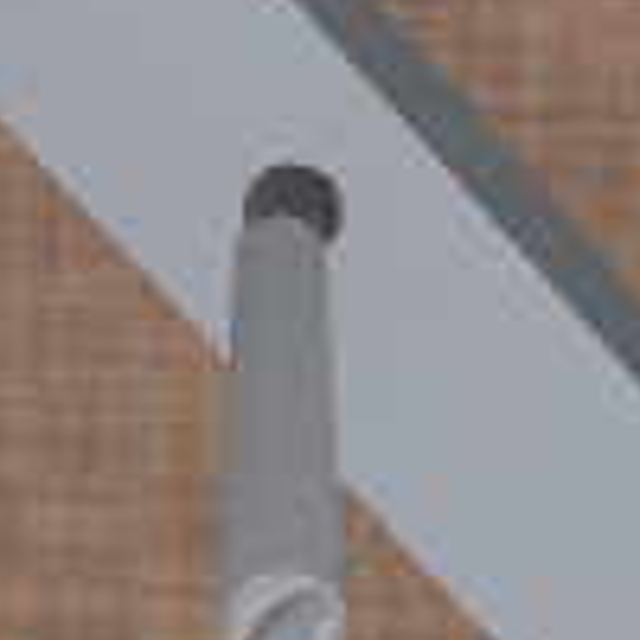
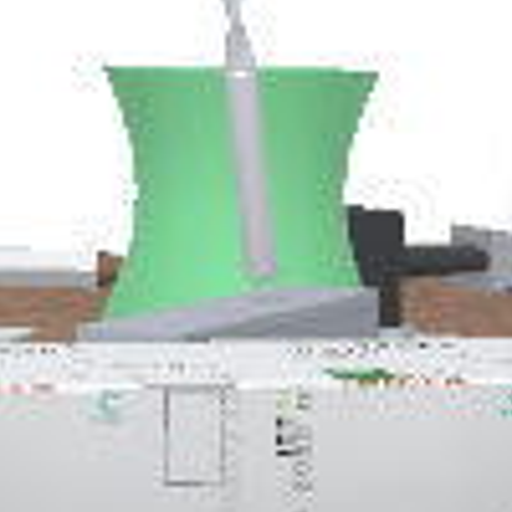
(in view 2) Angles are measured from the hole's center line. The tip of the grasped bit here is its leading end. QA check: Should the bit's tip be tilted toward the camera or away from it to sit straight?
The tip should be tilted 7° toward the camera.
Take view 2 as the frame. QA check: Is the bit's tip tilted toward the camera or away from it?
The tip is tilted 7° away from the camera.
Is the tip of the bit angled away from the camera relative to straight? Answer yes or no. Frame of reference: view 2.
yes
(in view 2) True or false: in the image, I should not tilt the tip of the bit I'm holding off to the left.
False
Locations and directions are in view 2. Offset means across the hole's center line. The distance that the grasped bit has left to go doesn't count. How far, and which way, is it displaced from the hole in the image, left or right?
2 mm left
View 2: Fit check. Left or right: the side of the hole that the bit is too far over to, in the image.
Left
